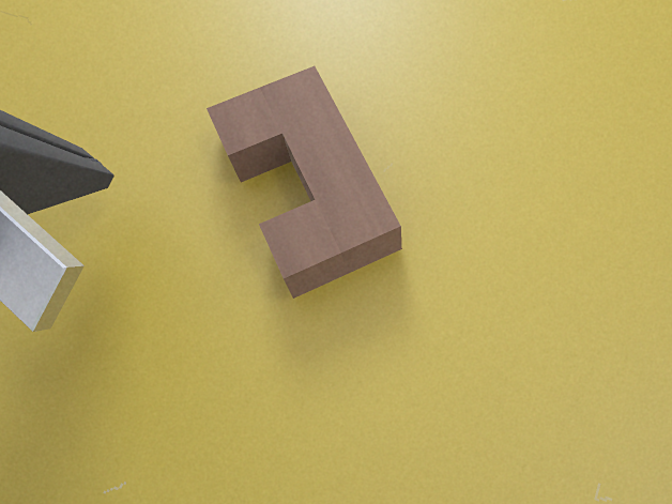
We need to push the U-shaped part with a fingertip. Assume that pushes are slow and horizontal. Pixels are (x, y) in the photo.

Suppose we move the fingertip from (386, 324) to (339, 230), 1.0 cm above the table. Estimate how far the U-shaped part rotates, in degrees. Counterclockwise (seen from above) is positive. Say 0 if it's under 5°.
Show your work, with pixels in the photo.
In the photo, it goes mostly up.
The center of mass is at (311, 175).
The push's line passes through the center of mass.
Pushing up, through the center of mass, slides it with almost no turn.
Answer: 0
